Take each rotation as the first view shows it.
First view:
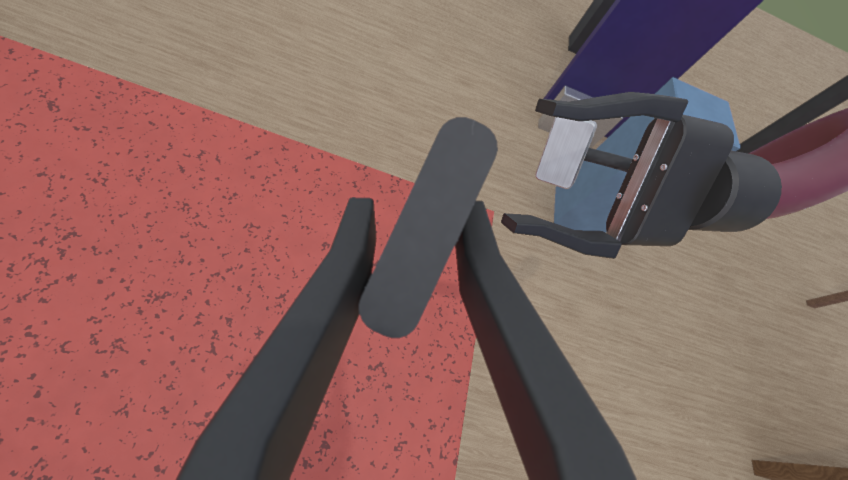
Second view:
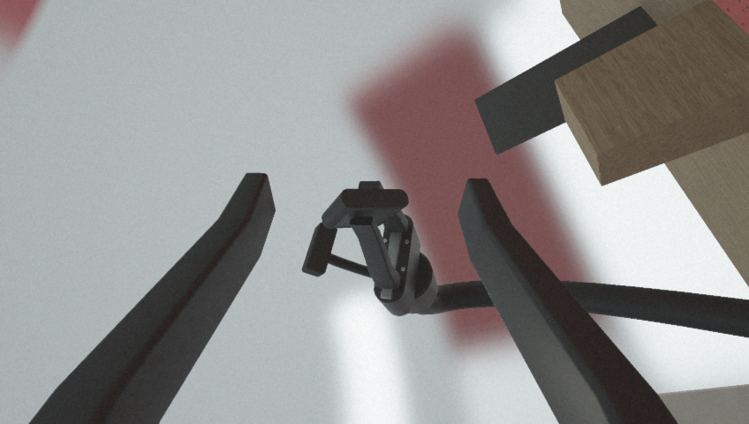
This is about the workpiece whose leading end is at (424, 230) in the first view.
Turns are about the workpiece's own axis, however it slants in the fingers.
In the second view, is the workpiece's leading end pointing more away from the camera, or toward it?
Toward

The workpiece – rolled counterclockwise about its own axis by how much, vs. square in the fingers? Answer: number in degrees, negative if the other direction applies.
-24
